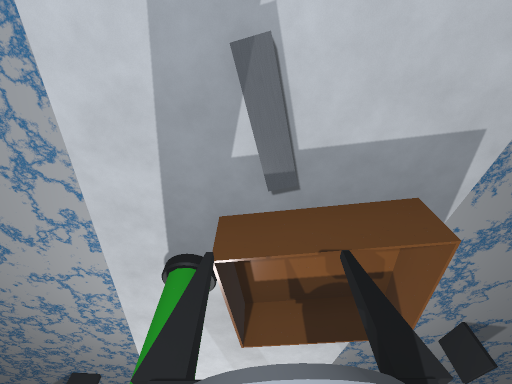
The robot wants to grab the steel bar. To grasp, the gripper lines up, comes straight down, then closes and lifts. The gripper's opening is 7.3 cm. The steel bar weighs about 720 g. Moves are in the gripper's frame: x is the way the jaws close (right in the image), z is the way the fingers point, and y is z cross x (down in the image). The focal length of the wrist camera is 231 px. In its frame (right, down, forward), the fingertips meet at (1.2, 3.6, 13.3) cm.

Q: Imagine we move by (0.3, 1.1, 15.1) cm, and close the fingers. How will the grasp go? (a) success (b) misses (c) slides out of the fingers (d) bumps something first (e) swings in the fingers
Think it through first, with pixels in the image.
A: Open fingertips: (237, 156) and (301, 155)
Their height above the table: 1.0 cm
Way in: clear.
The fingers overlap it by 0.6 cm from their tips.
Width at the pads: 3.7 cm
Once gripped, the pads press on it about 10° from head-on.
Weight: about 720 g
Center of mass: (269, 123), 3.7 cm horizontally from the middle of where it's gripped
That's more twist than the pads can resist.
Answer: e

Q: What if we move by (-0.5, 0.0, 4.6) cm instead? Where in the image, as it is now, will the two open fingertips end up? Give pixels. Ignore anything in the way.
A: (216, 206) and (315, 204)

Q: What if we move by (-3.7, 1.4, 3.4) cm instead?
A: (172, 231) and (271, 229)

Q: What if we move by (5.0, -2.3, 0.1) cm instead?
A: (304, 222) and (445, 220)

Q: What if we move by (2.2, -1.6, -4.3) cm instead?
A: (248, 315) and (441, 313)

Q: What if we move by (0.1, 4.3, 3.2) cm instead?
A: (227, 259) and (319, 258)

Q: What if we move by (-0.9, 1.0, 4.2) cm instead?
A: (212, 220) and (309, 218)

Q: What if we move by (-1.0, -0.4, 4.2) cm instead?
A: (207, 205) and (309, 204)
